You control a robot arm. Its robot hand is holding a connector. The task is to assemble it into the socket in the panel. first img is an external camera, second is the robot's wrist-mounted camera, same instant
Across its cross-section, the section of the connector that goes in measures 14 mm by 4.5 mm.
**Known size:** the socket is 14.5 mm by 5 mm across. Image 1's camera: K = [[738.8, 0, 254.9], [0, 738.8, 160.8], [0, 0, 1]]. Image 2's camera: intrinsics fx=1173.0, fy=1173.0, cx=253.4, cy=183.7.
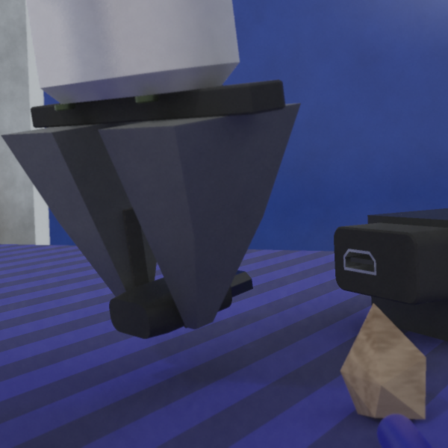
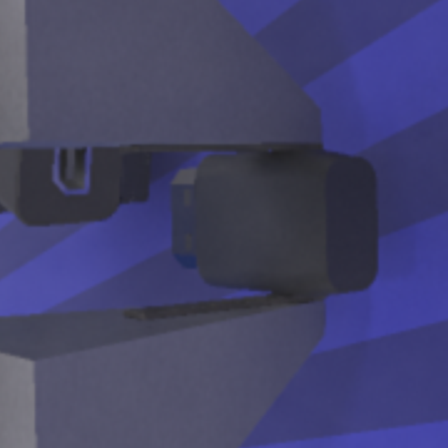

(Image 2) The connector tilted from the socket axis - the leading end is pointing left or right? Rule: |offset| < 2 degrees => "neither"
left
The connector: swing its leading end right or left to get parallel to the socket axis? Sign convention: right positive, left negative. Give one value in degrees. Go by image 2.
+10.0
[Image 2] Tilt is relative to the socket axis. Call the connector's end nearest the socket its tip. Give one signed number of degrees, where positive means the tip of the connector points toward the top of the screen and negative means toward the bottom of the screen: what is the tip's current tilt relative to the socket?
-14.9
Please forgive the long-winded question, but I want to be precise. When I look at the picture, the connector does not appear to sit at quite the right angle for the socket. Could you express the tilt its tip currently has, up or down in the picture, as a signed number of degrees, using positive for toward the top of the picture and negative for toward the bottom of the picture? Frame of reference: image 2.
-14.9°
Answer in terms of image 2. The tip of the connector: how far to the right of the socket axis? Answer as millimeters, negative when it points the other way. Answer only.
+0.1
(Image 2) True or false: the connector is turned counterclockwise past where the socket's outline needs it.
False
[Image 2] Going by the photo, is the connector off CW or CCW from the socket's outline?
It's off 3.4° CW.
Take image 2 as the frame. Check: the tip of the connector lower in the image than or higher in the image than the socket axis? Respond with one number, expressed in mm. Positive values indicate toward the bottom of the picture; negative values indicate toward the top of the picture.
-1.3
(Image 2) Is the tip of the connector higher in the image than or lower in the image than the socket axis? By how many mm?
higher, 1.3 mm
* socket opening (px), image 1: [359, 261]
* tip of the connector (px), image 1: [234, 277]
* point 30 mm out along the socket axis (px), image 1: [271, 272]
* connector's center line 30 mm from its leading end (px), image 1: [144, 312]
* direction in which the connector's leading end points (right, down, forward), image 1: [0.70, -0.17, 0.69]
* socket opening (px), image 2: [72, 149]
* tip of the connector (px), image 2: [183, 218]
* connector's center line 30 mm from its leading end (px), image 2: [325, 223]
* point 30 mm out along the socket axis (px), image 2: [146, 201]
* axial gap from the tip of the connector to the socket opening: 42.2 mm
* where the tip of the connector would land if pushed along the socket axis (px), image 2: [73, 142]
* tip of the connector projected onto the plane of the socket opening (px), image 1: [362, 261]
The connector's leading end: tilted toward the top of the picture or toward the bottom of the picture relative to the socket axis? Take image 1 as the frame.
up
